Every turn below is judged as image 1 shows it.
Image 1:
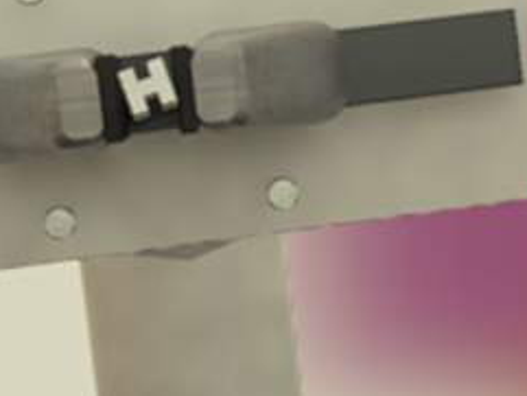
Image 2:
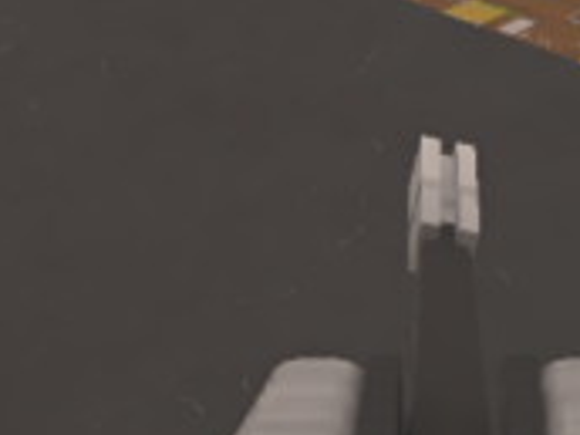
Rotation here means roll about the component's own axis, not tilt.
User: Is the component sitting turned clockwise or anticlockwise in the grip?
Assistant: Anticlockwise
